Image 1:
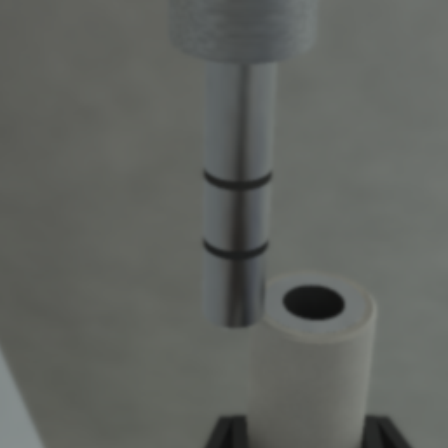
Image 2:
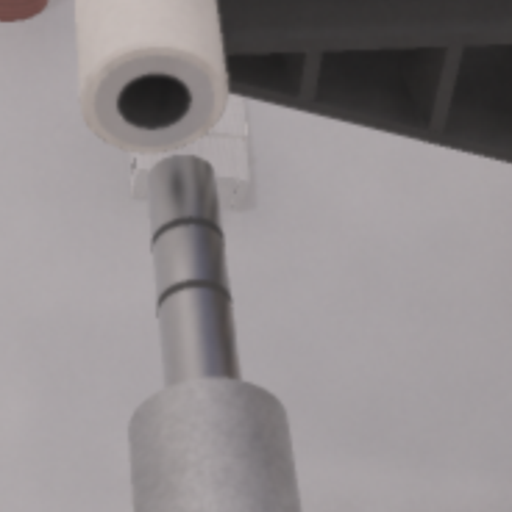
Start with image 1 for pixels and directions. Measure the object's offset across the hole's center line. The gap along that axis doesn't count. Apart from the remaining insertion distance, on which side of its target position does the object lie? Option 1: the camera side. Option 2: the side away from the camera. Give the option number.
1
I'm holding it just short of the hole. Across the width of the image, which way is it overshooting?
To the left.
